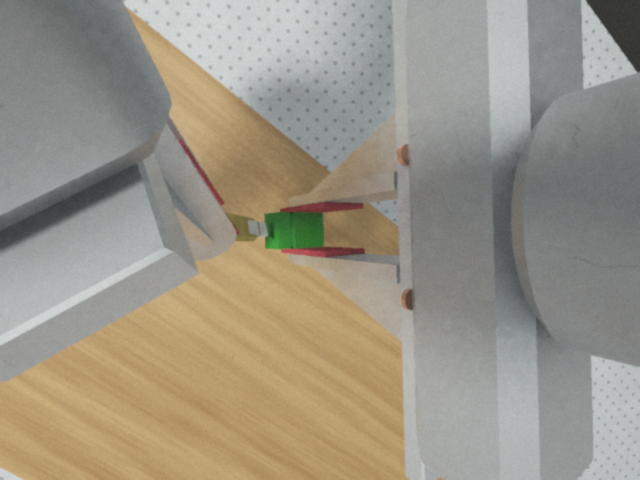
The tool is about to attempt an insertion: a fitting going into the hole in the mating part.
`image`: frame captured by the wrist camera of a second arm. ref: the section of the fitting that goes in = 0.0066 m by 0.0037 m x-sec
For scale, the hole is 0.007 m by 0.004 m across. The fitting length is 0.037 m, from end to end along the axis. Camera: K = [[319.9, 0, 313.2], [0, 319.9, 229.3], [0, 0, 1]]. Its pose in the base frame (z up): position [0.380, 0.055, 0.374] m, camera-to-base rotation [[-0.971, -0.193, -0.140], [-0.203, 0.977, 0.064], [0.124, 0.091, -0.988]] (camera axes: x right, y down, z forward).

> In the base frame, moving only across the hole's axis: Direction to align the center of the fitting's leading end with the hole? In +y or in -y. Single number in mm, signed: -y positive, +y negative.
0.0
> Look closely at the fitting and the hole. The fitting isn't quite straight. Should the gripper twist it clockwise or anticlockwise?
clockwise
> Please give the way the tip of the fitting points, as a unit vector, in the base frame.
[-0.89, -0.02, -0.45]
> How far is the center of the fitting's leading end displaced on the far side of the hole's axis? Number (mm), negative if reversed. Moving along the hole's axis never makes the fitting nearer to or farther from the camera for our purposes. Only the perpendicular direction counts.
0.0
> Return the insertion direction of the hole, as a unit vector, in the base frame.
[-0.87, -0.15, -0.47]
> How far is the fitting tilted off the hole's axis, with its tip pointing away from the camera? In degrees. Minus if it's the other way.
0
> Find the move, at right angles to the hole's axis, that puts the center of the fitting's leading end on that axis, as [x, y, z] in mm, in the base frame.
[0.0, 0.0, 0.0]
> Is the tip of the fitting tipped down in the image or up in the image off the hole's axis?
down
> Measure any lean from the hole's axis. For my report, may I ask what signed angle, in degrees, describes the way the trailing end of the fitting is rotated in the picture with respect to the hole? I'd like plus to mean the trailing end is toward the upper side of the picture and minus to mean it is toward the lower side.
+8°
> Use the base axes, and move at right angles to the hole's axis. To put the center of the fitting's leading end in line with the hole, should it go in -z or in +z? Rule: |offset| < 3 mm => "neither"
neither
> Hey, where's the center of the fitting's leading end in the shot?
(264, 231)
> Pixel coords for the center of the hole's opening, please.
(271, 231)
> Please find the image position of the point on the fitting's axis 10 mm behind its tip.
(241, 228)
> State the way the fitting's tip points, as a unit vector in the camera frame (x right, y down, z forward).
[0.82, 0.11, 0.57]
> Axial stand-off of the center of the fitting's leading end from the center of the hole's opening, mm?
2.9 mm
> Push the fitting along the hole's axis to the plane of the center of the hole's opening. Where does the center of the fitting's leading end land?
(271, 231)
